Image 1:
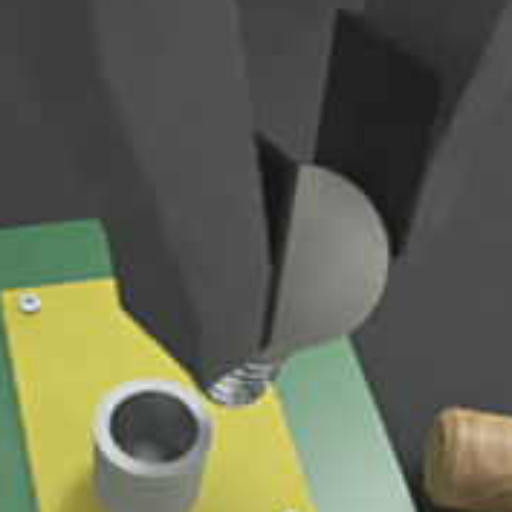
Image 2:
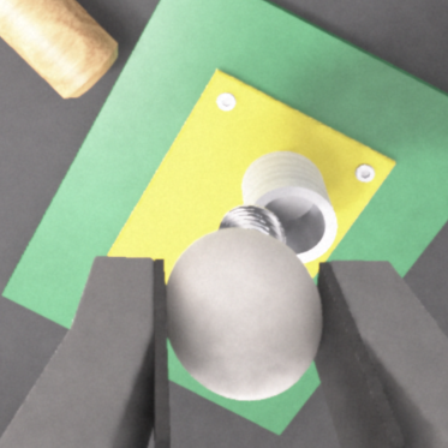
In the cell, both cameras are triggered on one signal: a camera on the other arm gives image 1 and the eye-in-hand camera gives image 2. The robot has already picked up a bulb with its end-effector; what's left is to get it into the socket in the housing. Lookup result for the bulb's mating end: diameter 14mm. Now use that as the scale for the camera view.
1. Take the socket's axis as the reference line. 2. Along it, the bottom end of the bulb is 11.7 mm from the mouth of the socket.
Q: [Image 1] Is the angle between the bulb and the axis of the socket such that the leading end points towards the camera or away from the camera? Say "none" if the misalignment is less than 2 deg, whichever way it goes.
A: none

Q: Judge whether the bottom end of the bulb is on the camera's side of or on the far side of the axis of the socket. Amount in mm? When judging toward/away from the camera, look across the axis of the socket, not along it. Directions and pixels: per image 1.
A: 4 mm to the far side

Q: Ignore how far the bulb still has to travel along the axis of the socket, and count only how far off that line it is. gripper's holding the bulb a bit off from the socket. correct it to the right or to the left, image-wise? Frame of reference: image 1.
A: to the left

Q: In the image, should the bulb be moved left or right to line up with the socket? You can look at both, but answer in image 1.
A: Left

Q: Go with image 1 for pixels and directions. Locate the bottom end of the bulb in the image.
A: (225, 374)

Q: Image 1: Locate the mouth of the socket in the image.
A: (153, 426)

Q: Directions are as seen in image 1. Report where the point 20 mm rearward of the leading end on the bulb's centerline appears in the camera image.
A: (271, 299)

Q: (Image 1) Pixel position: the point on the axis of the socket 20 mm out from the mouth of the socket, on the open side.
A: (163, 349)

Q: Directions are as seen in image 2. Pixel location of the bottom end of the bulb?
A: (251, 234)

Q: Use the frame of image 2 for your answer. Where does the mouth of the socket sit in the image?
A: (291, 225)

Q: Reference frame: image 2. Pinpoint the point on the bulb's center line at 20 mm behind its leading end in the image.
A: (244, 280)

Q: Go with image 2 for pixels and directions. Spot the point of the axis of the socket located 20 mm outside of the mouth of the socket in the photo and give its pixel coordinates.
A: (304, 284)

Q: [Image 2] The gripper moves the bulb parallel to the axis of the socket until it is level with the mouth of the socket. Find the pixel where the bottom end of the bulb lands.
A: (247, 204)

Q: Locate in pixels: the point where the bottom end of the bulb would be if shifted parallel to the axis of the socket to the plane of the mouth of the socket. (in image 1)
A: (217, 417)
